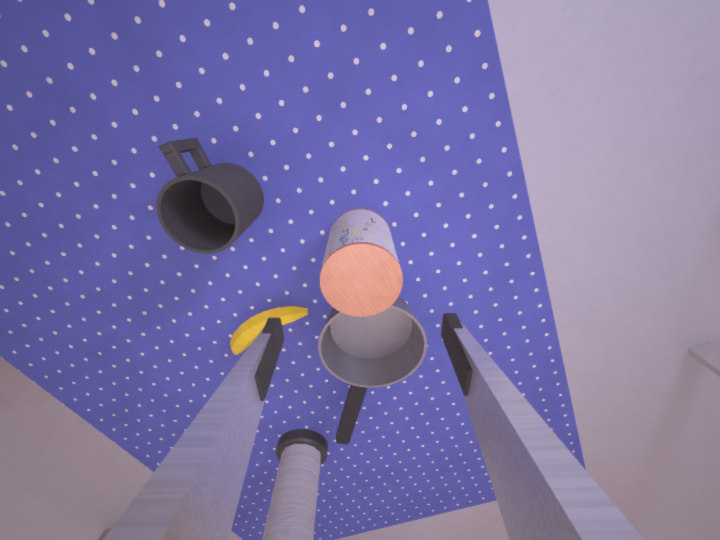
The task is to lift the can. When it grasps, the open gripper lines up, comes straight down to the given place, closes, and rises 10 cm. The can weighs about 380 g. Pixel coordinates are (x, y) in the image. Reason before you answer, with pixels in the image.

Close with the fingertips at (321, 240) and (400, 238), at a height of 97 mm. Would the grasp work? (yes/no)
Way in: clear.
The fingers overlap it by 13 mm from their tips.
They meet a corner or a slope.
That's too steep for friction to hold.
Answer: no
